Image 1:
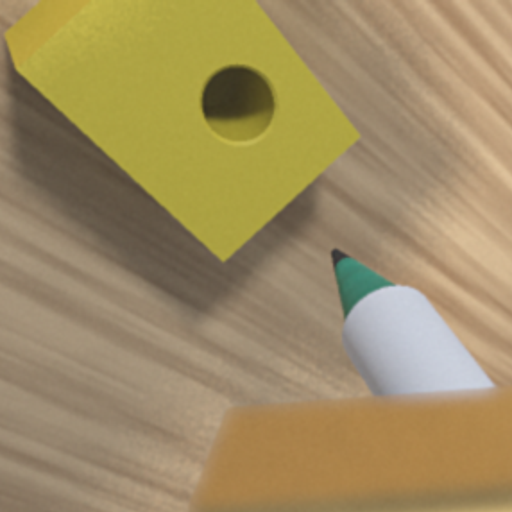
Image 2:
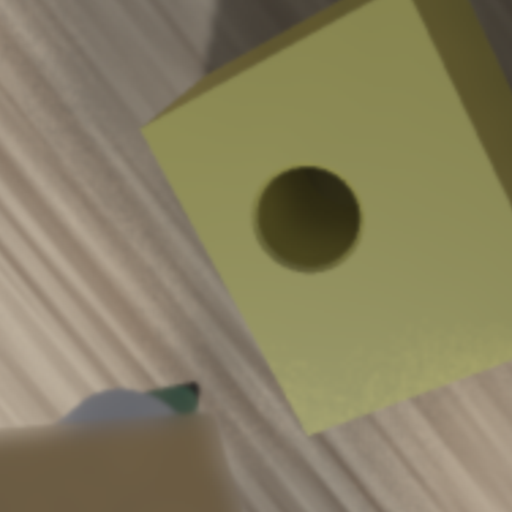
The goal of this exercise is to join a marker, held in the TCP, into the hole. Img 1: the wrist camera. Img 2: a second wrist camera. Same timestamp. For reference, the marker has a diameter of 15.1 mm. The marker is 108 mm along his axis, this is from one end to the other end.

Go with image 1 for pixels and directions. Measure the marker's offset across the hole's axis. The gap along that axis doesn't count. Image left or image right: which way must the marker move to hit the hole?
Image right

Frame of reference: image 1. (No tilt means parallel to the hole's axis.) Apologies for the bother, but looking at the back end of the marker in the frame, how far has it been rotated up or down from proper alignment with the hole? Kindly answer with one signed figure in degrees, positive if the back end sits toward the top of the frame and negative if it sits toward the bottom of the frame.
-7°

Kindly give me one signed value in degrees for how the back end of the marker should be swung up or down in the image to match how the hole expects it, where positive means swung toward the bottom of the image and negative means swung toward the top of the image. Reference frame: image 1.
-7°

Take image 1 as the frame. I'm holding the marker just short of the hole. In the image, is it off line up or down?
down

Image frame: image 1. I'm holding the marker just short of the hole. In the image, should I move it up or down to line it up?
up
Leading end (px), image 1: [334, 252]
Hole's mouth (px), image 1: [239, 106]
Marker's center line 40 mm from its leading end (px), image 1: [430, 388]
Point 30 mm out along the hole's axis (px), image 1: [277, 144]
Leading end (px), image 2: [194, 387]
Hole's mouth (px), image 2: [307, 218]
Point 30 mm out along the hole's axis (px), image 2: [258, 285]
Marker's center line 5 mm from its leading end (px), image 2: [181, 401]
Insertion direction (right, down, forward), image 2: [0.38, -0.48, 0.79]
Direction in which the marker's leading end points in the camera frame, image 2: [0.38, -0.37, 0.85]
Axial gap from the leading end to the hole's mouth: 75 mm
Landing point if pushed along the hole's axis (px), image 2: [334, 192]
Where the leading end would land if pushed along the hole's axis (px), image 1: [226, 129]

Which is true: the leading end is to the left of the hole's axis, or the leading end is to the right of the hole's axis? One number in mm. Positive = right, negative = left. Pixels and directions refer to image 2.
4

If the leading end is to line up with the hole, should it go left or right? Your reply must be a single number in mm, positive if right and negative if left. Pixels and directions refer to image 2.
-4

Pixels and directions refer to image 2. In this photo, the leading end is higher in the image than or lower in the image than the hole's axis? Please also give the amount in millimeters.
Higher, 5 mm
